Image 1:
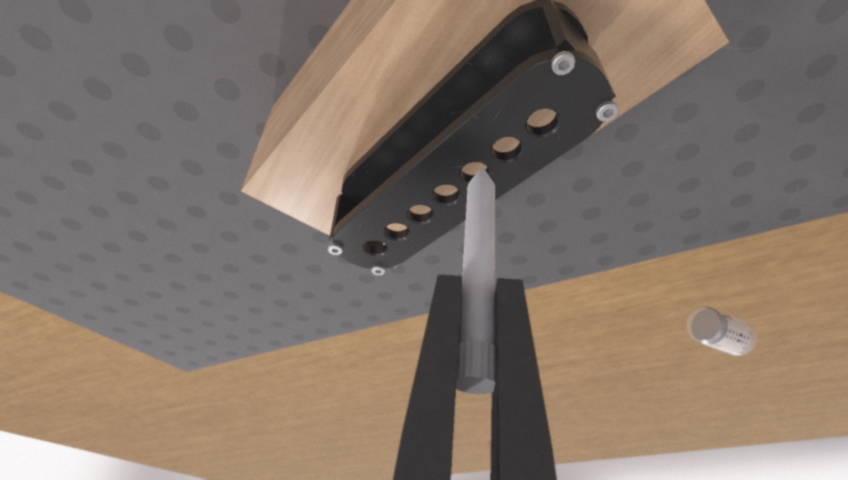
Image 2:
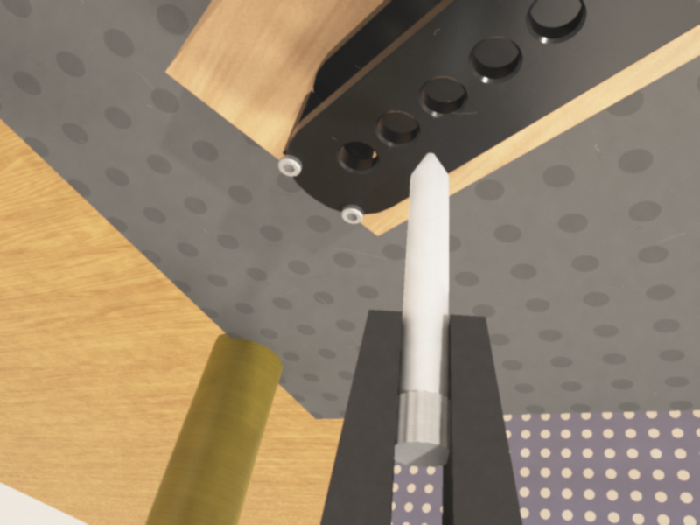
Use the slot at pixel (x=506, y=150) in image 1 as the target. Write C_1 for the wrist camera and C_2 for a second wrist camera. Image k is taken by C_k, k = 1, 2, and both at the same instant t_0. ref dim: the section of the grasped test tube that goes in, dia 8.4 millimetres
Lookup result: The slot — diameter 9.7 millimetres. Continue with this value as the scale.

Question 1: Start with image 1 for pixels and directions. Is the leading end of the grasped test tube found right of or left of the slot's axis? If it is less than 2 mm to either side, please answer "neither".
left
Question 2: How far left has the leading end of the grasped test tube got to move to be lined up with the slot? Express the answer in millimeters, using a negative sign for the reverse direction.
-9
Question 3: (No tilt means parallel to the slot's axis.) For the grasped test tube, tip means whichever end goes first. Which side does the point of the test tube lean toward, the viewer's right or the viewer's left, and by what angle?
The viewer's right, 5°
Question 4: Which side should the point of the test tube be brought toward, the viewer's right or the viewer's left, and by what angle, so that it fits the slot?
The viewer's left, 5°
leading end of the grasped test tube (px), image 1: [481, 170]
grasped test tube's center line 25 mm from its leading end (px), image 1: [479, 230]
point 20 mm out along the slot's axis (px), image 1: [514, 193]
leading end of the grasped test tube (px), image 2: [430, 156]
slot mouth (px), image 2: [397, 130]
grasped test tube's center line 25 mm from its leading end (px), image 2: [427, 239]
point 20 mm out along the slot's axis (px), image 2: [383, 188]
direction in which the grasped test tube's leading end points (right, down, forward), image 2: [0.10, -0.78, 0.62]
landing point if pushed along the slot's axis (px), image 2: [434, 131]
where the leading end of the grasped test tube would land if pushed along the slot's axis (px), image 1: [479, 152]
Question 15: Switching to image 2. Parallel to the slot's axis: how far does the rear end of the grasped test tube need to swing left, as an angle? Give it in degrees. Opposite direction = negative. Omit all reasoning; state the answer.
5
